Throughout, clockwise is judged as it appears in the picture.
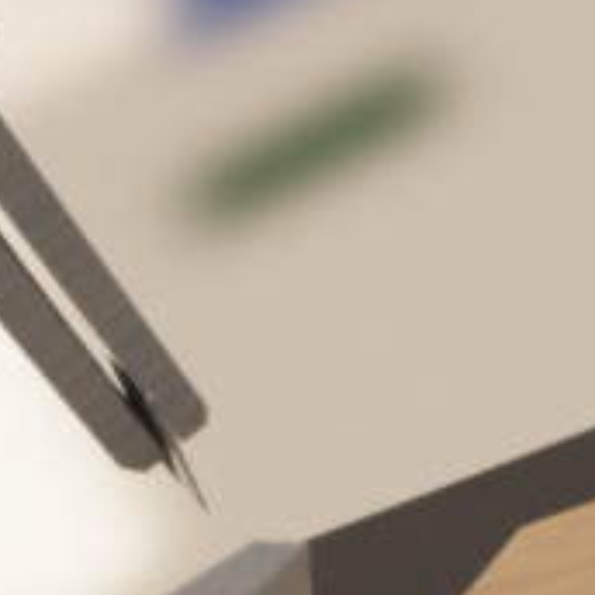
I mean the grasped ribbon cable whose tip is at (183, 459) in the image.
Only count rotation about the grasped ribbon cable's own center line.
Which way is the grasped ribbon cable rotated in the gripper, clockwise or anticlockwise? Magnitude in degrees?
clockwise, 13 degrees
